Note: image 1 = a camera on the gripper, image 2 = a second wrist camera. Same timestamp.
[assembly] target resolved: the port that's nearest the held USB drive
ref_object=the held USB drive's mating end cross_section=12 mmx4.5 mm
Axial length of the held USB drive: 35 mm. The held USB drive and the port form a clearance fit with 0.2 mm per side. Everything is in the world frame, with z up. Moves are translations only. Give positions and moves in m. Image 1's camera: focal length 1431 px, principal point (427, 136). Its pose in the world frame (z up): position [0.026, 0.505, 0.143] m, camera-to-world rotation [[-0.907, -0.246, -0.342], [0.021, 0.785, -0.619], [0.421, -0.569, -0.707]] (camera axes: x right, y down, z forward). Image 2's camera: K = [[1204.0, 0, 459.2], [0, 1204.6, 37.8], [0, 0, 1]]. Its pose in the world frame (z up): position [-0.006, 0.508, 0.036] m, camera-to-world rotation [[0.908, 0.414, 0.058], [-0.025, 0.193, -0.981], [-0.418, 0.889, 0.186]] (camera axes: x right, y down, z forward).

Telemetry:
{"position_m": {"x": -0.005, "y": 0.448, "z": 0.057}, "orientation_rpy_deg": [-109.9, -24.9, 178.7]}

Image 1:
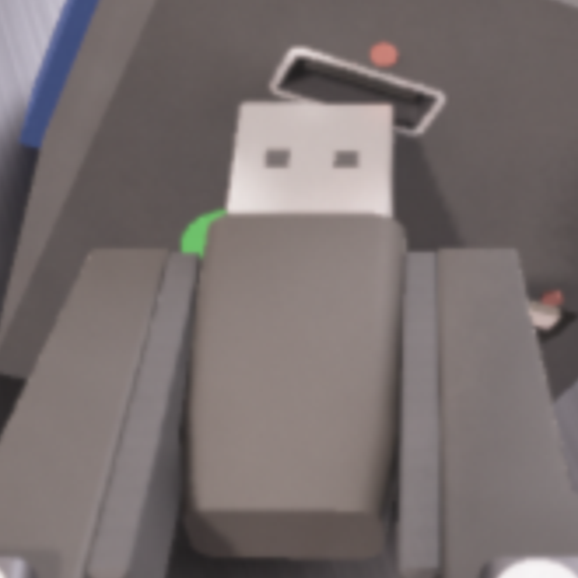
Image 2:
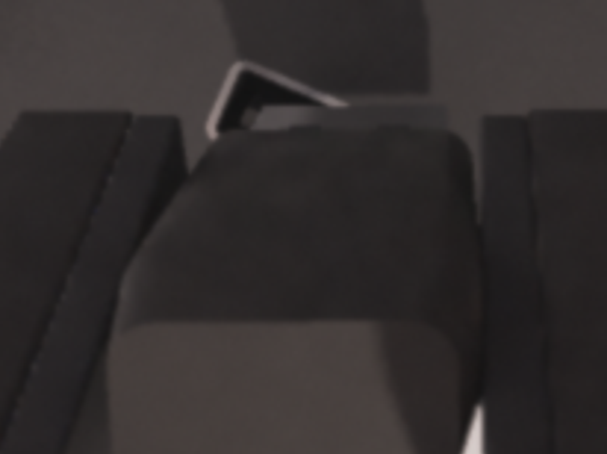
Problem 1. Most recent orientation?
[-109.9, -24.9, 178.7]
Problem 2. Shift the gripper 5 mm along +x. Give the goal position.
{"x": 0.000, "y": 0.448, "z": 0.057}
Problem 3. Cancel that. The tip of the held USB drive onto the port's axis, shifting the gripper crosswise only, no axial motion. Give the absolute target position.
{"x": -0.008, "y": 0.448, "z": 0.059}
